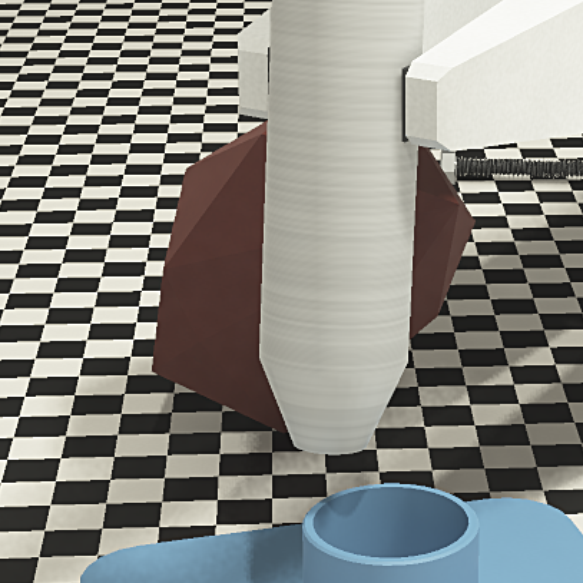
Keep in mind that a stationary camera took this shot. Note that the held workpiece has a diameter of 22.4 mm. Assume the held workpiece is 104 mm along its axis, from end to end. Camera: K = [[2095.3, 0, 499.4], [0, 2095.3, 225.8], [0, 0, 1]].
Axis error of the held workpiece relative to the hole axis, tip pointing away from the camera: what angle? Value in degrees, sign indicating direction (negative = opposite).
-9.3
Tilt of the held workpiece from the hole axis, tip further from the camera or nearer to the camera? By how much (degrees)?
9.3 degrees nearer
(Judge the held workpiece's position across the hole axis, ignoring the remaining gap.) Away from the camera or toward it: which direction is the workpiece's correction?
Toward the camera.
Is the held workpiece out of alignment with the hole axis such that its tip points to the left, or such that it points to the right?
left
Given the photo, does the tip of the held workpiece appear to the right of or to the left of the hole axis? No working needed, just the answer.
left
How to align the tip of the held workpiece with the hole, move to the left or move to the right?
right
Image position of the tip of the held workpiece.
(330, 444)
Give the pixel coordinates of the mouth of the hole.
(390, 521)
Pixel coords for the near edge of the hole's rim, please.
(392, 557)
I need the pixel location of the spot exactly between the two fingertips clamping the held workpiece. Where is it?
(335, 94)
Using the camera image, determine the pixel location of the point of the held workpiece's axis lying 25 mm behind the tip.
(336, 283)
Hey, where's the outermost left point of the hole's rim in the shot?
(312, 522)
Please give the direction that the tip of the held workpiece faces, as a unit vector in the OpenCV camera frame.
[-0.05, 0.99, 0.16]
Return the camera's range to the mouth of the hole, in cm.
32.1 cm
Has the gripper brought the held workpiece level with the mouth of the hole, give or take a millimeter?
no
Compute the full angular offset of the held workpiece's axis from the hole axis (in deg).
9.7
